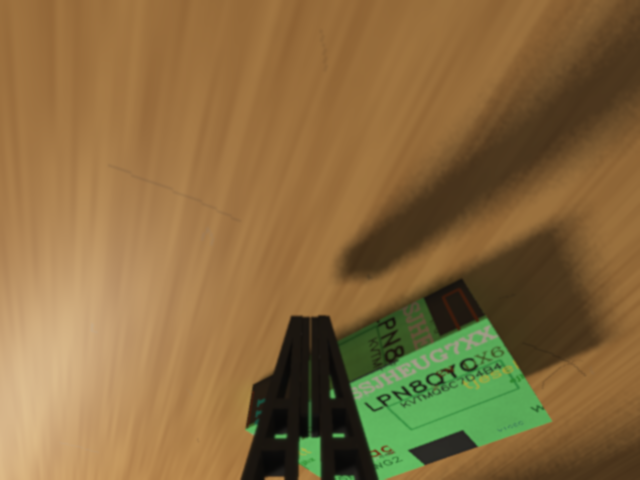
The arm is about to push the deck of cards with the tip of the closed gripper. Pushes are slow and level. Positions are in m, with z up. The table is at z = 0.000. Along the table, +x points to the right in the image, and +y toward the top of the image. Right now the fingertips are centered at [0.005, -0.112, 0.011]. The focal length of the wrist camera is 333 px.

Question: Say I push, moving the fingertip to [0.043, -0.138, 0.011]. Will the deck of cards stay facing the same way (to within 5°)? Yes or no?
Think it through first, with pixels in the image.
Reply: The push goes from [310, 326] to [426, 379].
In the image, it goes mostly right.
The center of mass is at [394, 401]. Projected to the push's height, it's at [395, 407].
The push's line passes above the center of mass.
Pushing right, above the center of mass, turns it clockwise.
Answer: No

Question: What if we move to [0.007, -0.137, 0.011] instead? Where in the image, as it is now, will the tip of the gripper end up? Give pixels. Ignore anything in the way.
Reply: [319, 380]

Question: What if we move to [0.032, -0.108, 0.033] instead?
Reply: [430, 383]

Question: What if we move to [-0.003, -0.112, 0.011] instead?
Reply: [285, 327]

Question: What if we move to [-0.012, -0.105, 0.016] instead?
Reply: [246, 325]

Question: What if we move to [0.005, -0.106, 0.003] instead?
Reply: [309, 291]

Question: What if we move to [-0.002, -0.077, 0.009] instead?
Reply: [279, 213]
